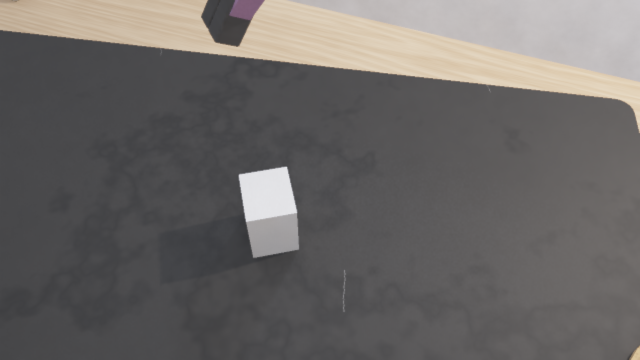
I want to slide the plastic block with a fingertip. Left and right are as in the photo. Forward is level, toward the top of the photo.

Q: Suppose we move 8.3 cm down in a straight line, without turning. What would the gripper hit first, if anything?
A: Nothing
